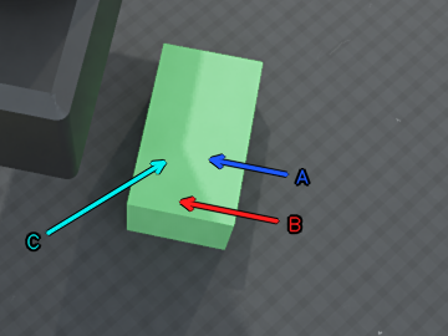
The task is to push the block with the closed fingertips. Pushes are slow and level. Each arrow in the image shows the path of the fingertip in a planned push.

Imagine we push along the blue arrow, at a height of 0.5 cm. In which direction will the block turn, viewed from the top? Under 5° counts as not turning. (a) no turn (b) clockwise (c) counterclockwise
a
